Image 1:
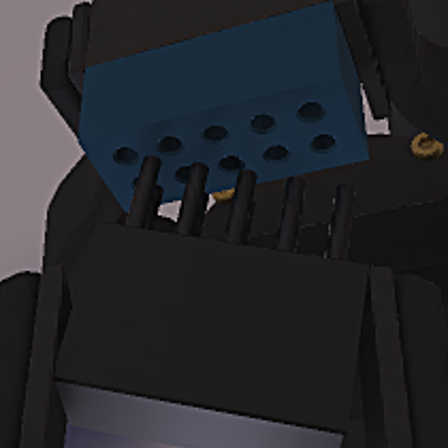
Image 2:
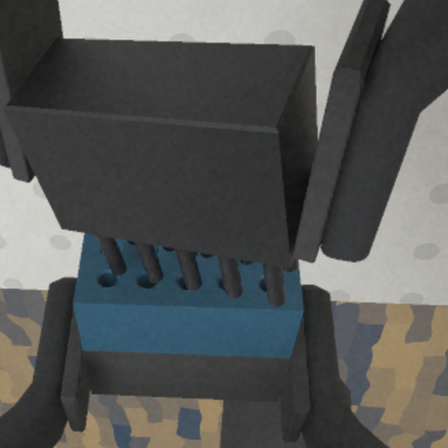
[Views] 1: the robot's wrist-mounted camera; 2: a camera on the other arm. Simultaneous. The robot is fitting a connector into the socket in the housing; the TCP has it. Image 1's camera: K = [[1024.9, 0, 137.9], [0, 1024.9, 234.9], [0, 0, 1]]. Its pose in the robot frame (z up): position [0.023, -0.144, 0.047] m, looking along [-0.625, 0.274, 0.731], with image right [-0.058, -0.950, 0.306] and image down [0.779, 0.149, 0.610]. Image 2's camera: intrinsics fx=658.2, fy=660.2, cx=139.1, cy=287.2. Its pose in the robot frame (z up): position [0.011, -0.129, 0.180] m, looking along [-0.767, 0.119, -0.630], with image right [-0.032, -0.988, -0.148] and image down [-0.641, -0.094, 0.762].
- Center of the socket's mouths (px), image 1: [223, 150]
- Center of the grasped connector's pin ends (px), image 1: [247, 189]
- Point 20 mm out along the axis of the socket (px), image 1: [224, 310]
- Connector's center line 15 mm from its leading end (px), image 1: [221, 311]
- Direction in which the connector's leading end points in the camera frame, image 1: [0.22, -0.83, 0.51]
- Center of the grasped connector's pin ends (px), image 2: [201, 267]
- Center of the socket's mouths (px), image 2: [188, 265]
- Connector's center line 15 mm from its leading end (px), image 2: [177, 178]
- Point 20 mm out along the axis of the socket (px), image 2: [192, 144]
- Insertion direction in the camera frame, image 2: [0.04, 0.60, 0.80]
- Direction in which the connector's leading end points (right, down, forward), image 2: [0.23, 0.60, 0.77]
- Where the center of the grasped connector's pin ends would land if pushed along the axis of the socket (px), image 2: [200, 284]
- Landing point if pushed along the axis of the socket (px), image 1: [246, 164]

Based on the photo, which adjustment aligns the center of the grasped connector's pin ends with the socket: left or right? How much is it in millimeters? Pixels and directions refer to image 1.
Left, 2.4 mm

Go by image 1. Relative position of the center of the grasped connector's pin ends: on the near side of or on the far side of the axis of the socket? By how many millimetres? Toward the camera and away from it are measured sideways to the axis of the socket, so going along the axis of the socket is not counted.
Far side, 2.4 mm

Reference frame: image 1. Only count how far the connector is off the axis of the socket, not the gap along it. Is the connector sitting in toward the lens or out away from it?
out

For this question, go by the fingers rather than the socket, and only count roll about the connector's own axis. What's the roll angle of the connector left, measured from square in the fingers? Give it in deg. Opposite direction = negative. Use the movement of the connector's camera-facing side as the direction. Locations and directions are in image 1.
0

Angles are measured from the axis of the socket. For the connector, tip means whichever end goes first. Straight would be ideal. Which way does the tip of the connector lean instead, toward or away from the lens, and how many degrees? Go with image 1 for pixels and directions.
Toward the lens, 4°

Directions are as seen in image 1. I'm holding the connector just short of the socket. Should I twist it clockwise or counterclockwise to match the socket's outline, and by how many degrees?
Counterclockwise, 19 degrees.

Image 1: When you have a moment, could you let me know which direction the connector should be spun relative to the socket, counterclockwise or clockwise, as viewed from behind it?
Counterclockwise

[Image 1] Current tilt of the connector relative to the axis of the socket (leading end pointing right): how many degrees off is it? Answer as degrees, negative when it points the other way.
+11

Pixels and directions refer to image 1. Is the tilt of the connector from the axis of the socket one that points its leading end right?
Yes

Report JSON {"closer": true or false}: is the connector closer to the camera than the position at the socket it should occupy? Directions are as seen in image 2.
{"closer": true}

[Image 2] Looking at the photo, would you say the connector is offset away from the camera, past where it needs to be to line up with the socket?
No
